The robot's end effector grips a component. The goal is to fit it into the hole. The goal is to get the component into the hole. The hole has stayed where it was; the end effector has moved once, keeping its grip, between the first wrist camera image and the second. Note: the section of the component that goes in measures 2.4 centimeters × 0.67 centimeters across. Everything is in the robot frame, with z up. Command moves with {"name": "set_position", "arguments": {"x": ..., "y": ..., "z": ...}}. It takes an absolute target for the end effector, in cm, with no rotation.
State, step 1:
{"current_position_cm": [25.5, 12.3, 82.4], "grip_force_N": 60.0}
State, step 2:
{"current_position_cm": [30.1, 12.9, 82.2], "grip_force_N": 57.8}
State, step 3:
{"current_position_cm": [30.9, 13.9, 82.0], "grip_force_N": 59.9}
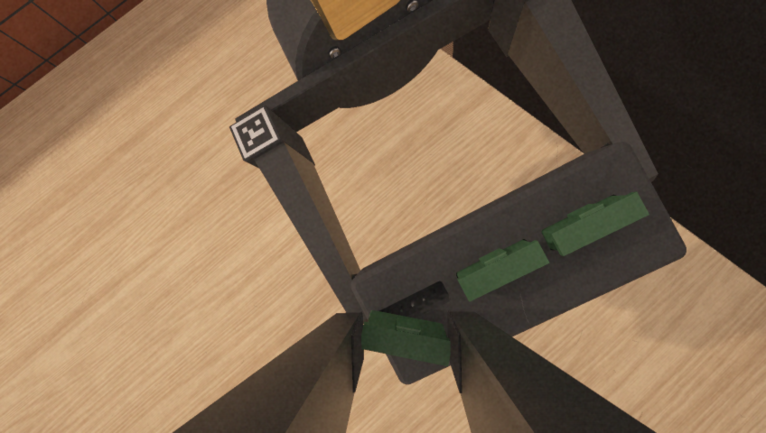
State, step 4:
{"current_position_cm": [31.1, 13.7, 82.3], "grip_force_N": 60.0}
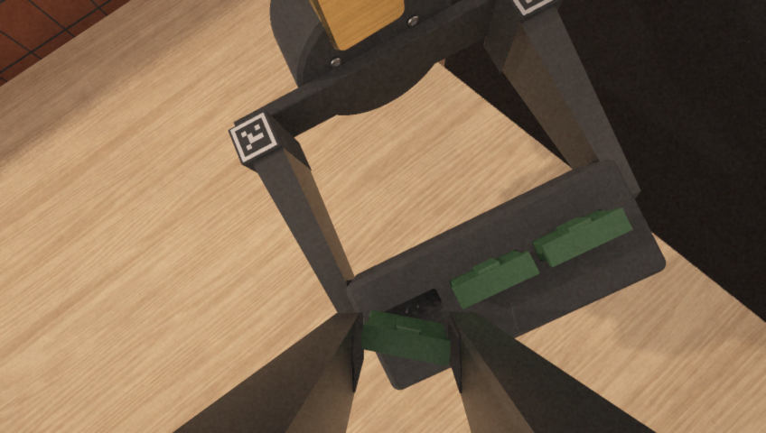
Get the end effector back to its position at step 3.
{"name": "set_position", "arguments": {"x": 30.9, "y": 13.9, "z": 82.0}}
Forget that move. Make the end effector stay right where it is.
{"name": "set_position", "arguments": {"x": 31.1, "y": 13.7, "z": 82.3}}
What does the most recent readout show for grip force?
60.0 N
